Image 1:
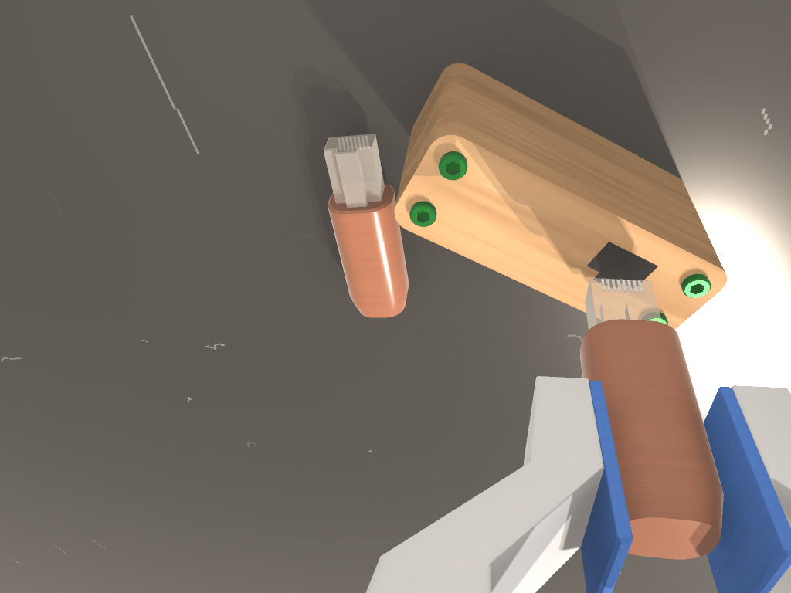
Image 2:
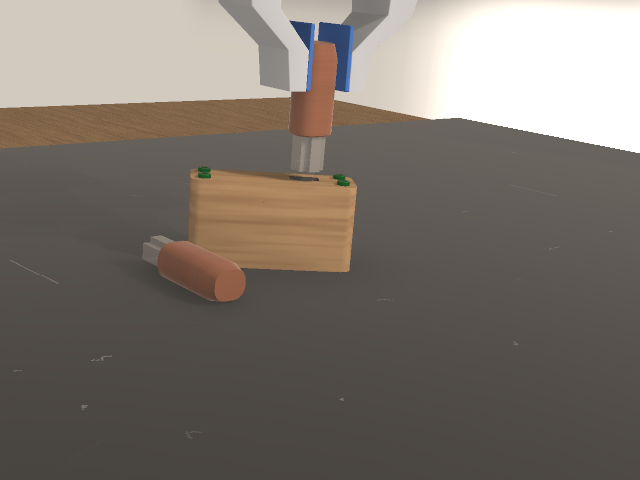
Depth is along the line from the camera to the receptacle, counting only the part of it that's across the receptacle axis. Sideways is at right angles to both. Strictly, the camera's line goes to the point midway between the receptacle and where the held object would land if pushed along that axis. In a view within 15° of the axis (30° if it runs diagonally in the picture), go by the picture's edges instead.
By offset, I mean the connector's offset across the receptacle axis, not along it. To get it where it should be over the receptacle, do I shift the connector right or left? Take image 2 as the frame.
left
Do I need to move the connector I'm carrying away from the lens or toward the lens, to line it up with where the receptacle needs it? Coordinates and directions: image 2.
I need to move it away from the lens.
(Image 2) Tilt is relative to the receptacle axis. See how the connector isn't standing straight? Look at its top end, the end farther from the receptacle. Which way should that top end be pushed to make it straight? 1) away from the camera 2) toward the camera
1
